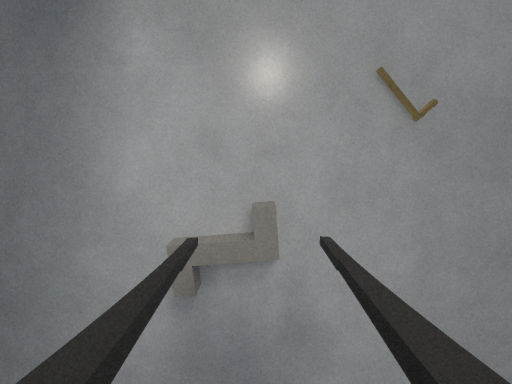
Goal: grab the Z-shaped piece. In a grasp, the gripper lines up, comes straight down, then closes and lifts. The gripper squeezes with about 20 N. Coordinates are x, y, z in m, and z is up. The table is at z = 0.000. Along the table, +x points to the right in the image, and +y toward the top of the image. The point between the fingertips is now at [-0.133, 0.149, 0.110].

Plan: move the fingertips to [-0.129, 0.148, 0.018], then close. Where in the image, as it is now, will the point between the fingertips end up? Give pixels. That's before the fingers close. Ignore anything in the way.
[262, 207]

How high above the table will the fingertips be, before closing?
0.018 m

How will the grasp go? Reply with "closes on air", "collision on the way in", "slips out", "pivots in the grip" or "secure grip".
secure grip

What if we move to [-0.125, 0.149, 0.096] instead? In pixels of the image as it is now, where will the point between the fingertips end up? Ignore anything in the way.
[271, 233]

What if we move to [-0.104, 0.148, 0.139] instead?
[317, 265]

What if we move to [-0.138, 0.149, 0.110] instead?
[251, 240]

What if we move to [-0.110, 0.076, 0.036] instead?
[281, 284]

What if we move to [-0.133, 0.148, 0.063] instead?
[258, 220]

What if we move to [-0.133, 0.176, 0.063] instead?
[258, 187]

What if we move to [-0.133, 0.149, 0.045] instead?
[258, 213]

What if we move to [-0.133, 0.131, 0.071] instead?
[258, 244]
